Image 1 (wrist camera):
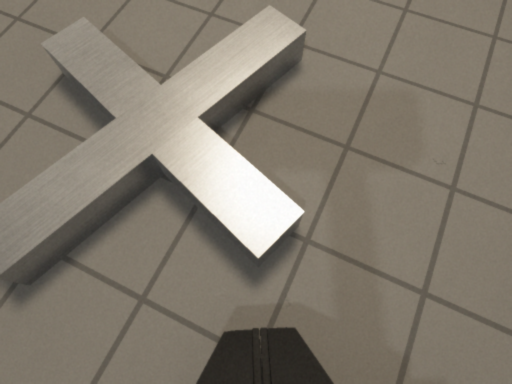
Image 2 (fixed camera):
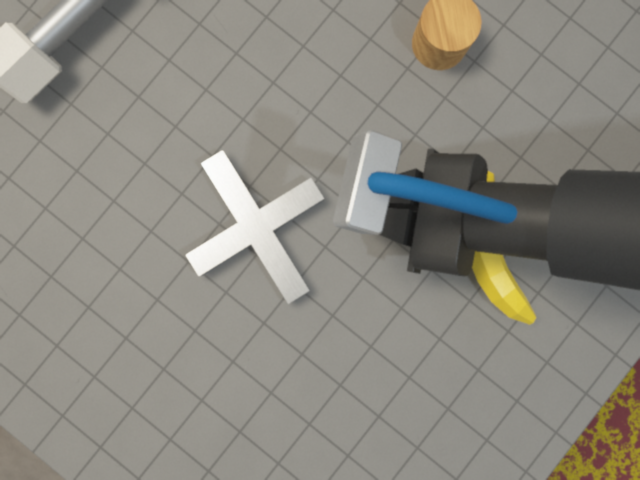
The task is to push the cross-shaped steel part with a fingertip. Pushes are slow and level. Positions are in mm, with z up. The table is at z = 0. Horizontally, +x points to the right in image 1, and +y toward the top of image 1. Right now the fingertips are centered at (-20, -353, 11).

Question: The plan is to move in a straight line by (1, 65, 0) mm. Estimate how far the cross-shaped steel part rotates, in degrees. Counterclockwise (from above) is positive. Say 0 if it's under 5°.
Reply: 23

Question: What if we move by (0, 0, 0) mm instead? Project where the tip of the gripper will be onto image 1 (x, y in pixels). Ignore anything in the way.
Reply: (259, 337)
